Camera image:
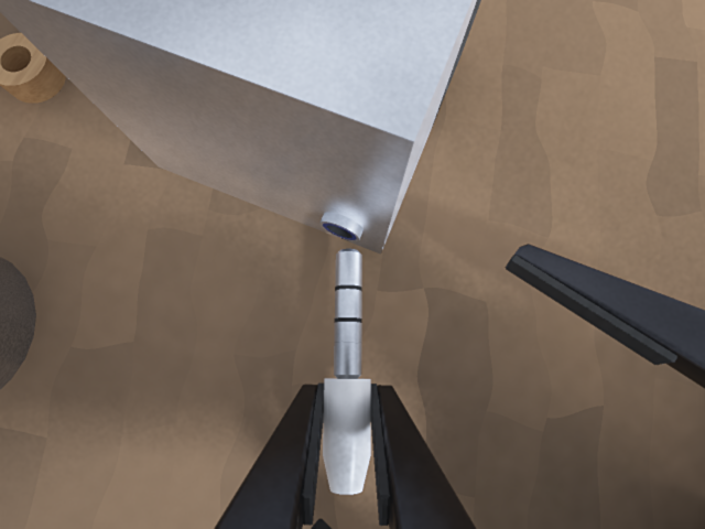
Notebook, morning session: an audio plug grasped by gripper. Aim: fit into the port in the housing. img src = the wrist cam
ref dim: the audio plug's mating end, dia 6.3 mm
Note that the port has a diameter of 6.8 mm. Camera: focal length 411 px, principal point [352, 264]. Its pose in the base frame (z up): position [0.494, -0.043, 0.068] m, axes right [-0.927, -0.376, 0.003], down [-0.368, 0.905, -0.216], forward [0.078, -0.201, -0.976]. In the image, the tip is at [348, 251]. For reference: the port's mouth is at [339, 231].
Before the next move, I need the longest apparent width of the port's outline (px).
28
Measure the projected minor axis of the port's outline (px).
7
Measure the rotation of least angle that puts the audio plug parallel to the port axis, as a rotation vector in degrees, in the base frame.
[-2, 0, -22]
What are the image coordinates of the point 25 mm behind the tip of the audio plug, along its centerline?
[347, 356]
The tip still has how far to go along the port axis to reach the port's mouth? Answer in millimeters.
3.4 mm
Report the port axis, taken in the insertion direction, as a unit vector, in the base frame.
[0.00, -1.00, 0.00]
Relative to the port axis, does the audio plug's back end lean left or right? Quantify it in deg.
21 degrees right
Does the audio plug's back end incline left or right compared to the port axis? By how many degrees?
21 degrees right
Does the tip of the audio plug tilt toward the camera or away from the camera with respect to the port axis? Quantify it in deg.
5 degrees away
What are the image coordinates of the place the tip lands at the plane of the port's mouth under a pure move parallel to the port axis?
[354, 239]
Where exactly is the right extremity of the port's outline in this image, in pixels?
[352, 237]
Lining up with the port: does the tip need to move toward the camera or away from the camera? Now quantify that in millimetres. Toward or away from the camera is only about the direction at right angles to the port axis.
0.9 mm toward
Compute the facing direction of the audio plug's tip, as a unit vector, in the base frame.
[0.37, -0.93, -0.04]
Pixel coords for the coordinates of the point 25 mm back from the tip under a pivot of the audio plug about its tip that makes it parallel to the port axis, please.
[308, 348]
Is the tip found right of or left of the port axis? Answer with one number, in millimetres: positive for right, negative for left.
4.0
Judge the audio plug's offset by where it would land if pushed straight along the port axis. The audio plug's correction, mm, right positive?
-4.0 mm
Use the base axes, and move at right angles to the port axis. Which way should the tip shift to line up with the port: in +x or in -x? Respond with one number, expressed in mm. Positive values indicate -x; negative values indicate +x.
-3.8
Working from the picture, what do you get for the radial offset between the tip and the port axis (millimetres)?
4.1
